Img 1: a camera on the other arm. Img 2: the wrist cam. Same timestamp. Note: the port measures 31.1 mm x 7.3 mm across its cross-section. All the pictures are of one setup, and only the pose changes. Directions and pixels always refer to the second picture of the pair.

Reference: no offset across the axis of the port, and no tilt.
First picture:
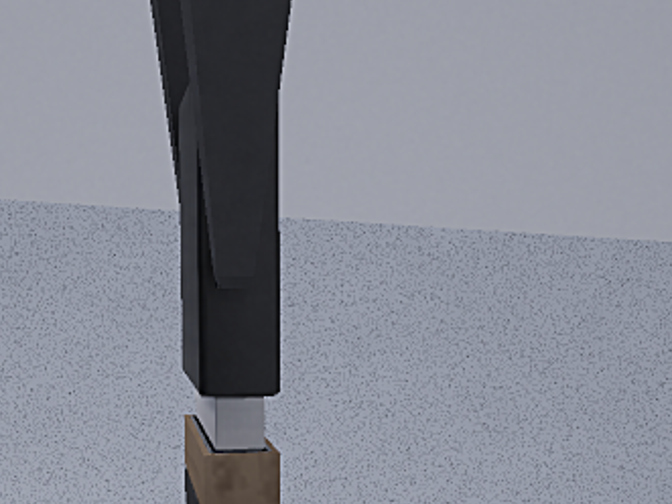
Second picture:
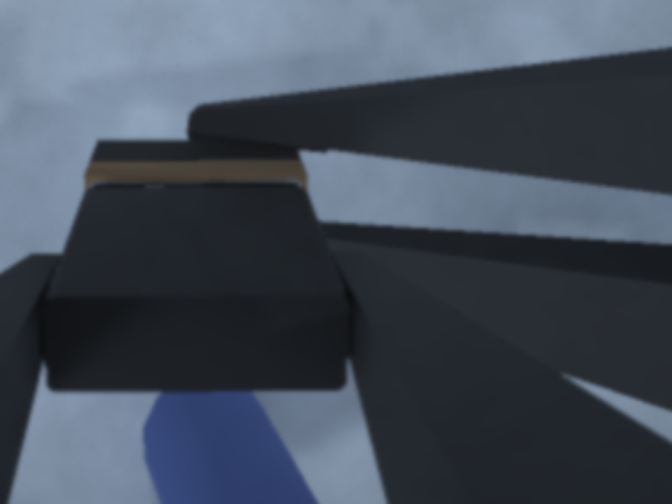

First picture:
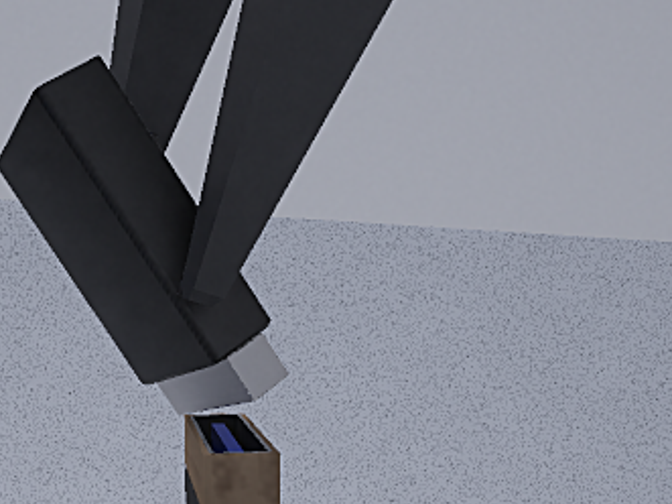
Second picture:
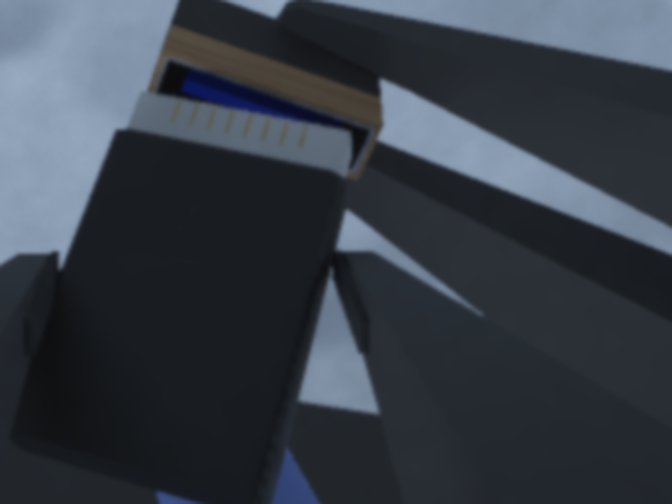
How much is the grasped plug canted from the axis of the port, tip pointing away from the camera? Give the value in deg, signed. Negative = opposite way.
-32
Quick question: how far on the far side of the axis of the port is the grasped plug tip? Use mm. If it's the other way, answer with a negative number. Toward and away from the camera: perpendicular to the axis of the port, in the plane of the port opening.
-1.2
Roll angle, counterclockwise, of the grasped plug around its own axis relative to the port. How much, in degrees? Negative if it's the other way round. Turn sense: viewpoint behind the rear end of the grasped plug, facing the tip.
20
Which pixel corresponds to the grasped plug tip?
(245, 122)

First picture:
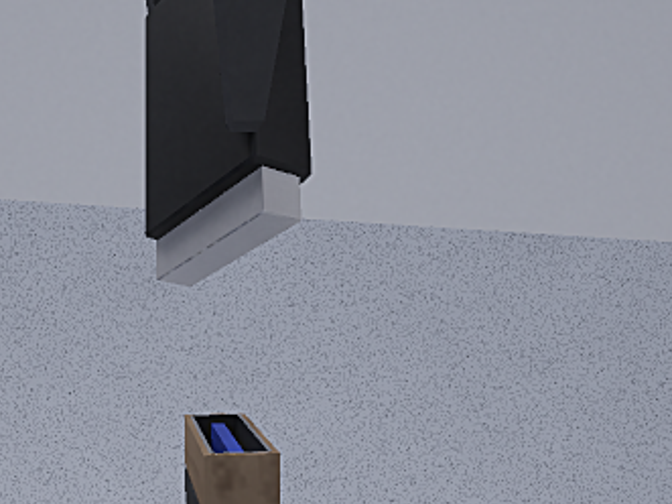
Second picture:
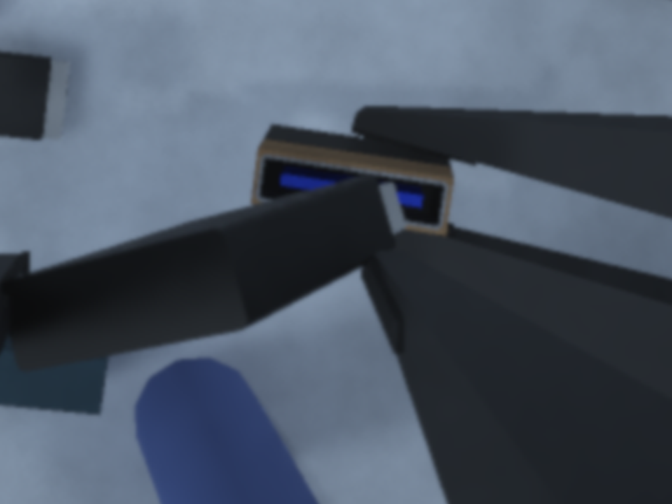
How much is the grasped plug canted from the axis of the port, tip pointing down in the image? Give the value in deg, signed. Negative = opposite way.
4
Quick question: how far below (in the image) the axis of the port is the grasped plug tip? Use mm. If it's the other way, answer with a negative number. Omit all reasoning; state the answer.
-1.1
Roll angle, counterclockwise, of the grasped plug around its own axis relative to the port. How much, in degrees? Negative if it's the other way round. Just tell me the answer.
26
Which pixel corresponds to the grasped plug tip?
(307, 226)

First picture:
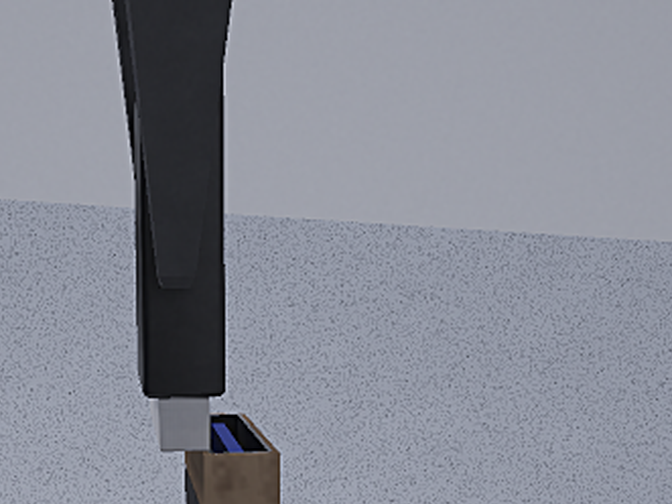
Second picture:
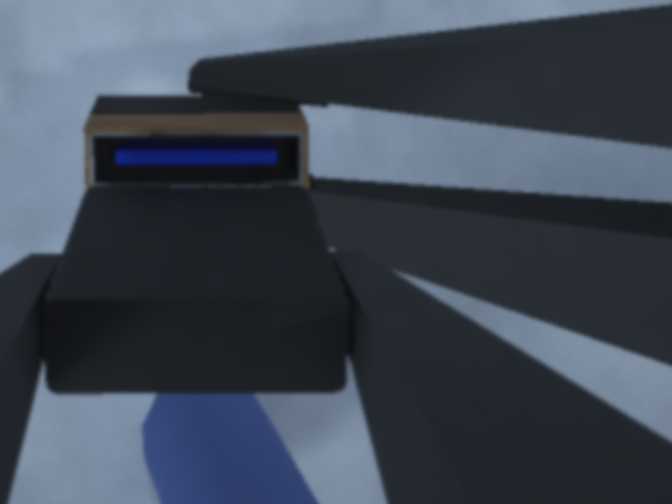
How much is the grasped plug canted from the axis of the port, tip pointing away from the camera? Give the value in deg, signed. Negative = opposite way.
0
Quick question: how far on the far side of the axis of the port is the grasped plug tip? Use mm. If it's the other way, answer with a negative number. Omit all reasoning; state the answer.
7.3
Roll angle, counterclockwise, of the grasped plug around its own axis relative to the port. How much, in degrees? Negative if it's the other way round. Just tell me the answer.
0
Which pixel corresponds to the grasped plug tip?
(196, 206)

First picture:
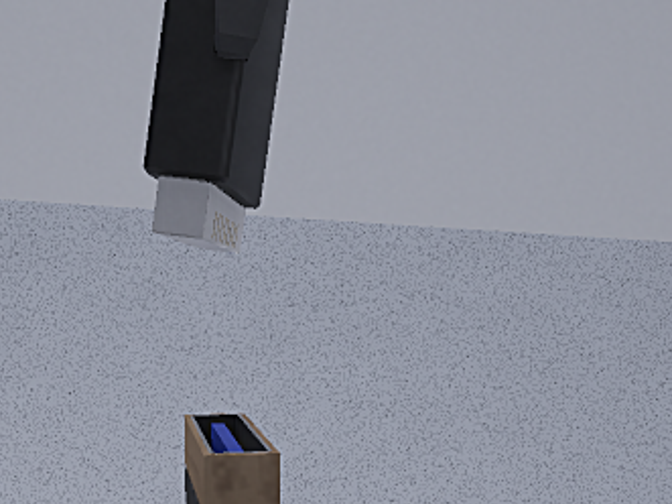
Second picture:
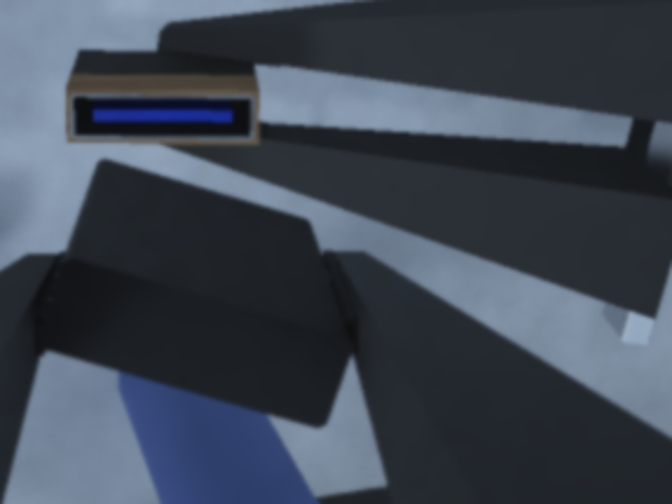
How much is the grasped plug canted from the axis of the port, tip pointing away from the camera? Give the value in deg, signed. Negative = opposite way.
9
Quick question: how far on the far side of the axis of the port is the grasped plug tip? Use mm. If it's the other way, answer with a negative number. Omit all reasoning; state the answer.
4.0
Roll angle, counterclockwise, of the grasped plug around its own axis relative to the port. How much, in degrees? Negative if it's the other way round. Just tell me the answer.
-16
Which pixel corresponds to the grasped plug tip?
(195, 207)

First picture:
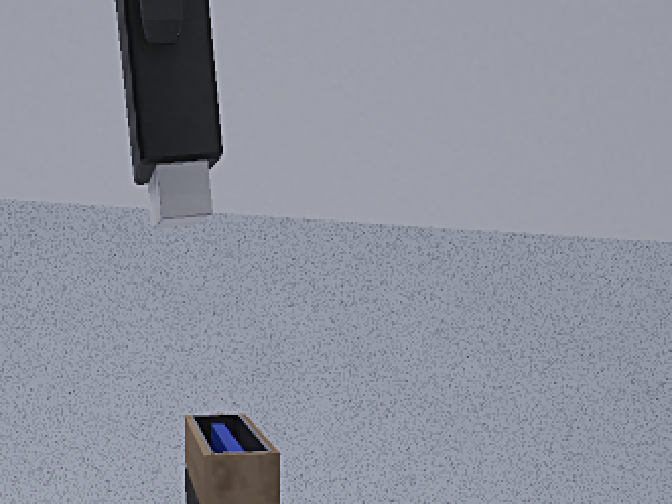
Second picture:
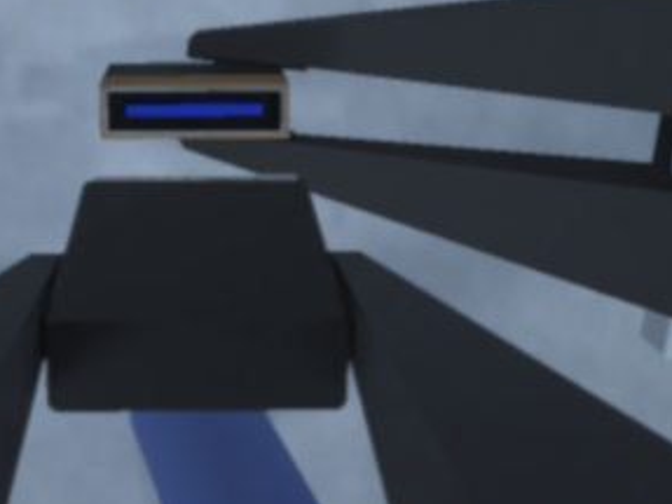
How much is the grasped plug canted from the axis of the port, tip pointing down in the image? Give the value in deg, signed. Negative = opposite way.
-5
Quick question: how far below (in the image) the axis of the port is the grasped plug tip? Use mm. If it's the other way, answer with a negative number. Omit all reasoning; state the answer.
6.5
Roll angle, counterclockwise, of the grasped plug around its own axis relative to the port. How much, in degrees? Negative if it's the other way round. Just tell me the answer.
0
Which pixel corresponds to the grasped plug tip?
(195, 195)
